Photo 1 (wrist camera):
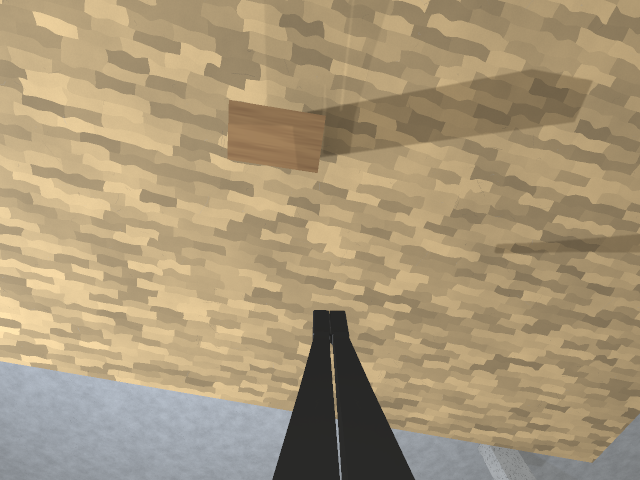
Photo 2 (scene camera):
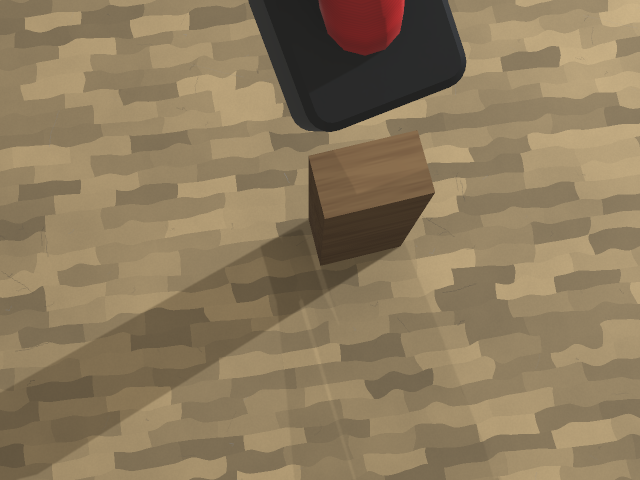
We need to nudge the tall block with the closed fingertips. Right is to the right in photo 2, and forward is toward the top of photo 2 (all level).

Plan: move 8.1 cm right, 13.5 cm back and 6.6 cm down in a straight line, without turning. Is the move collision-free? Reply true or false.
false
